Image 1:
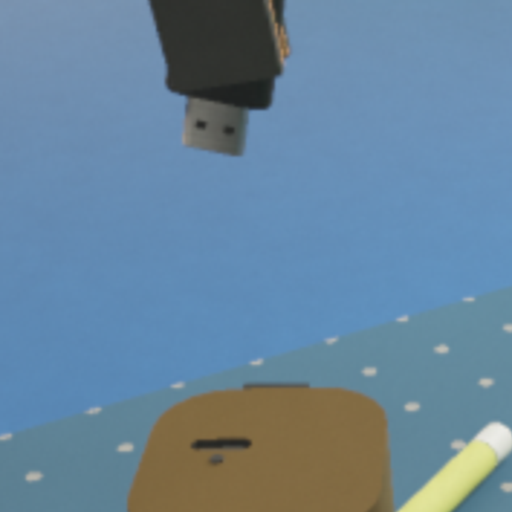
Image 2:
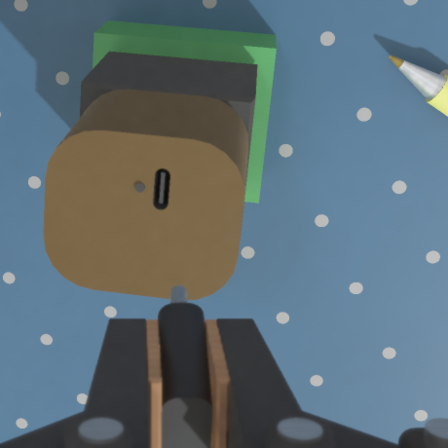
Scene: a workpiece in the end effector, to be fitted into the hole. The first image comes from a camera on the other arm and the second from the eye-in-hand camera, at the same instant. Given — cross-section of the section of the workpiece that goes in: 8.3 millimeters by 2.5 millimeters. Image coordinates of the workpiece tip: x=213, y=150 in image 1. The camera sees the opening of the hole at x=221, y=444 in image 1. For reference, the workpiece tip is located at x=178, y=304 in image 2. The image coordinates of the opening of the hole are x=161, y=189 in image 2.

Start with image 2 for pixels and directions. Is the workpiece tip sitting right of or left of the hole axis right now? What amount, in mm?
8.2 mm right
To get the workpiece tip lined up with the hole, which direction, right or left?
Left
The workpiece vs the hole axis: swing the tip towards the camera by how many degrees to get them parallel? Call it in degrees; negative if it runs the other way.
-11
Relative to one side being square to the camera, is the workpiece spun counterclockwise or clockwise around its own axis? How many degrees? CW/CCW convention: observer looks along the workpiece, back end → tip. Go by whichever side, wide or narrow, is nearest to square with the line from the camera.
4° clockwise
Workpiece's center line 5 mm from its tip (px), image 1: x=217, y=113
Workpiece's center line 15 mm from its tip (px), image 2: x=182, y=374
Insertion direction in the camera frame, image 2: [0.14, -0.31, 0.94]
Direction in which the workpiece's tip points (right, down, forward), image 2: [0.00, -0.52, 0.85]
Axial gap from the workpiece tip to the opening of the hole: 42.0 mm
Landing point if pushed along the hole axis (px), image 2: x=198, y=209
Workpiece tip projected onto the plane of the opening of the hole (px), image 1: x=252, y=417
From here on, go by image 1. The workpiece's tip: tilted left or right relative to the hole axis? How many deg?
14° left
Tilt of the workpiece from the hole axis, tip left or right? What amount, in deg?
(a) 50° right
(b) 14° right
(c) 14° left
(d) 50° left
c
